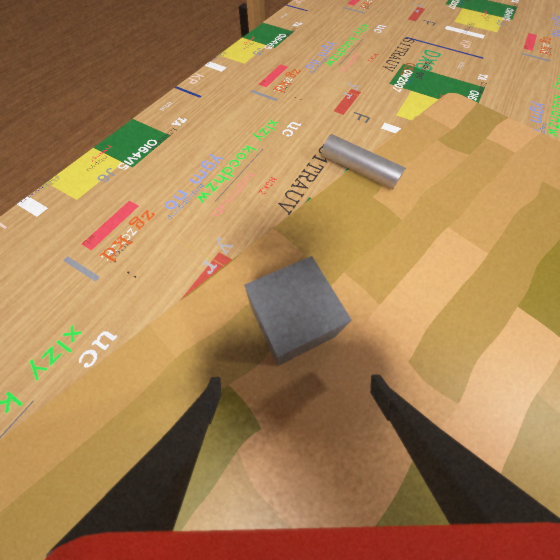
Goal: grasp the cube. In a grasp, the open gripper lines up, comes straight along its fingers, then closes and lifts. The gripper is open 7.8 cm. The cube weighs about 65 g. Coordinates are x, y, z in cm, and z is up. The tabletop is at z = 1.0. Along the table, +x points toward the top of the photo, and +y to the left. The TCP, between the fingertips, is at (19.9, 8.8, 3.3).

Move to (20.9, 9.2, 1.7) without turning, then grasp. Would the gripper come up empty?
Yes.

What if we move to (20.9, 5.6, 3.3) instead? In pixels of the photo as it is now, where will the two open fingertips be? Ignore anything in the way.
(283, 365) and (427, 363)

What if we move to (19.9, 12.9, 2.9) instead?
(147, 385) and (292, 383)
